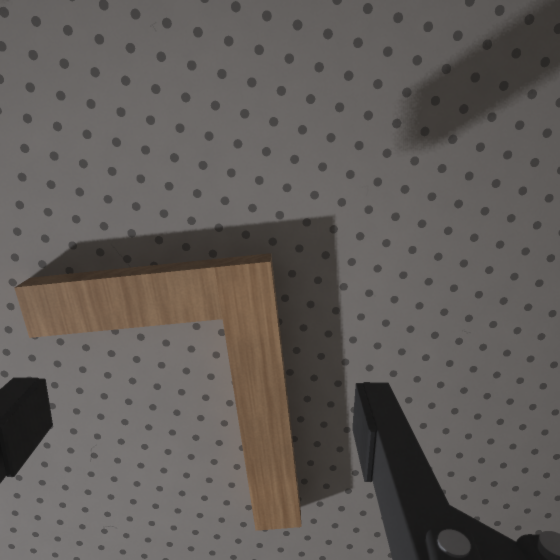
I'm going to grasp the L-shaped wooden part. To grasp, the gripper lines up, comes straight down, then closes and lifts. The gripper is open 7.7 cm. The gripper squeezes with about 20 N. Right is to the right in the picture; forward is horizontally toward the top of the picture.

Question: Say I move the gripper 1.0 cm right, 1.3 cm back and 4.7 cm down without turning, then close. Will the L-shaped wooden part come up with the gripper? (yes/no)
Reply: yes

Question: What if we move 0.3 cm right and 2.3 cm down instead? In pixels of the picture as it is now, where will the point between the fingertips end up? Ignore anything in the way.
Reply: (223, 360)

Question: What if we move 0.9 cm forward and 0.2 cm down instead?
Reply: (201, 370)
